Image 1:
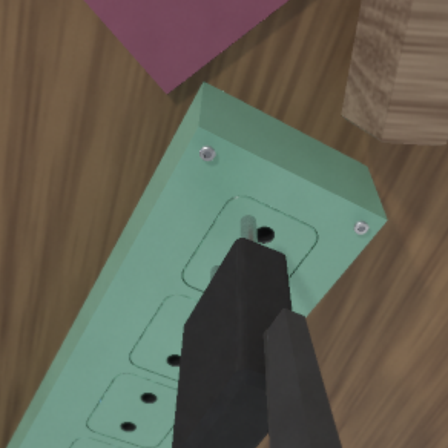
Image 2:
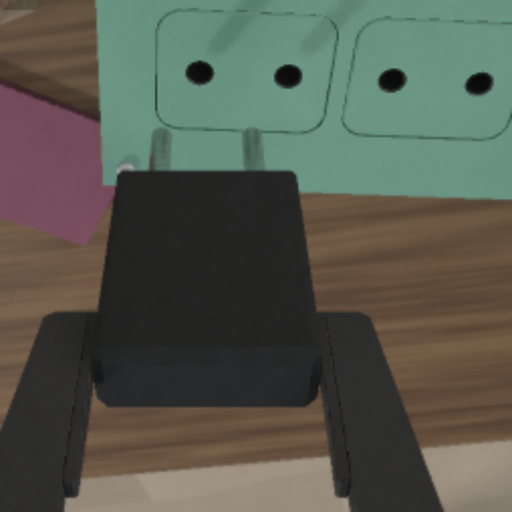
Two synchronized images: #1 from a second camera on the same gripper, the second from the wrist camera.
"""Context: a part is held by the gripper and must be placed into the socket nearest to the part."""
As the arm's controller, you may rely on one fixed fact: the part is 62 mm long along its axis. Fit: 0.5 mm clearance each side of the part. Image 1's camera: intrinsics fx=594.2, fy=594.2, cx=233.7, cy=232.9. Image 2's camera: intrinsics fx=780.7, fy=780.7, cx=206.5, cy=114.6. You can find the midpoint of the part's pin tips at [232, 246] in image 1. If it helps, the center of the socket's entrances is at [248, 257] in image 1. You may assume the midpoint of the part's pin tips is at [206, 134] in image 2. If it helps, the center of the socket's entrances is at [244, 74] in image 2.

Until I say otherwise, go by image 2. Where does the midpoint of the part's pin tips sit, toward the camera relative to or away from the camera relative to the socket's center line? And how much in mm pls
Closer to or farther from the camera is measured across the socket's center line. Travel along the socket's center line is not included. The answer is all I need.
away, 8.7 mm
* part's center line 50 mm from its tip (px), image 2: [206, 322]
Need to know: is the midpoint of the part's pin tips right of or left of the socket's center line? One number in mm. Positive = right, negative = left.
-8.3
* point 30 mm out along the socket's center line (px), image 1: [250, 328]
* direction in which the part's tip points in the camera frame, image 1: [0.00, -0.58, 0.82]
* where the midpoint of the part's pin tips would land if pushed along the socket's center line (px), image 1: [232, 227]
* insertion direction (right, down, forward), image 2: [0.00, -0.58, 0.82]
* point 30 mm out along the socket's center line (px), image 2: [250, 162]
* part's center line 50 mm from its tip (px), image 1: [232, 389]
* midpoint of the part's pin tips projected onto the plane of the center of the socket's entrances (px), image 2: [206, 109]
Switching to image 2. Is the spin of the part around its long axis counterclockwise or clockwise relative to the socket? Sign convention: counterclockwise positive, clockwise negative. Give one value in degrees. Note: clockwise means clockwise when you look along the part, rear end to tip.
+3
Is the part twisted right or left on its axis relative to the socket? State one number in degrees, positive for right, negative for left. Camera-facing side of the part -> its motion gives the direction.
-3
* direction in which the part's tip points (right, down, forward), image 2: [0.00, -0.58, 0.82]
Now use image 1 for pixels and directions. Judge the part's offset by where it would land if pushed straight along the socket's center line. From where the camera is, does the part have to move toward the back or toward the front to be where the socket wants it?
back
